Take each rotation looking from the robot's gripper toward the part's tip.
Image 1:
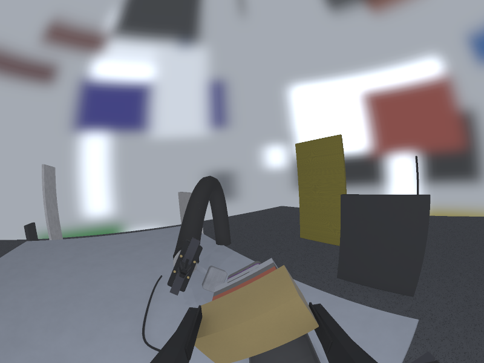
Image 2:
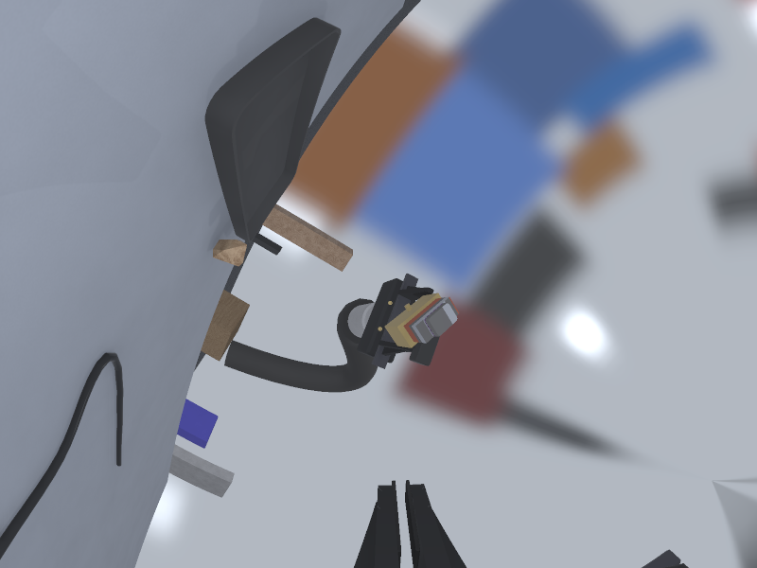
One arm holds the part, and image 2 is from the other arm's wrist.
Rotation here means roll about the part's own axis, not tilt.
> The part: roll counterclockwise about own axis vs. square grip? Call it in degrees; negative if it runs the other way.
31
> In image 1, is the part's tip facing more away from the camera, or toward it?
Away
